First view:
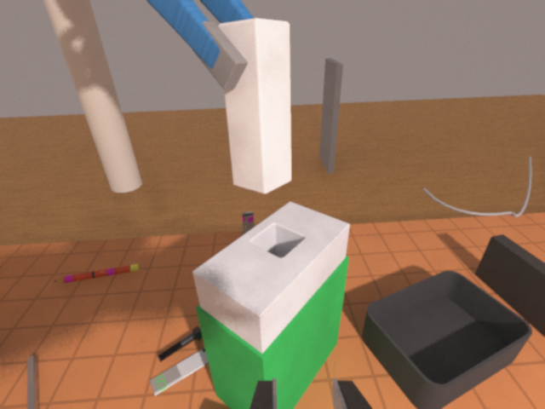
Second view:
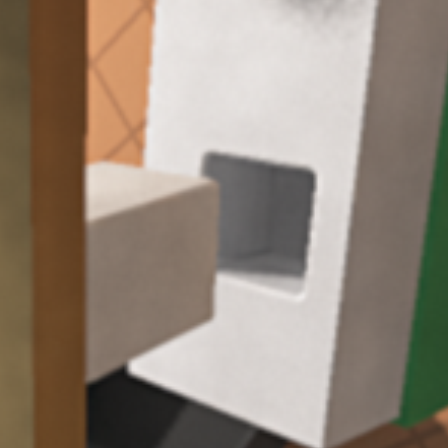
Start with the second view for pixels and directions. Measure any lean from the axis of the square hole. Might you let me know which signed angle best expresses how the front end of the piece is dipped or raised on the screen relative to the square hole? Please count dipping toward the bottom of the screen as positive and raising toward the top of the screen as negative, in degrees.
-6°

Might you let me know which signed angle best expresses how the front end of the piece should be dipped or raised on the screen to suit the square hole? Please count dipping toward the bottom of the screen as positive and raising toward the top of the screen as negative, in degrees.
+6°

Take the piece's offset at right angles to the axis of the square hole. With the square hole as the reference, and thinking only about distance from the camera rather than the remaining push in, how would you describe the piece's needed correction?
Further from the camera

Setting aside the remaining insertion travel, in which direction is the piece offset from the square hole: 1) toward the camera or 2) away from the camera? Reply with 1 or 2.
1

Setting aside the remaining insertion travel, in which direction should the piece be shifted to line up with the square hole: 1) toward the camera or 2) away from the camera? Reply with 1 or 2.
2
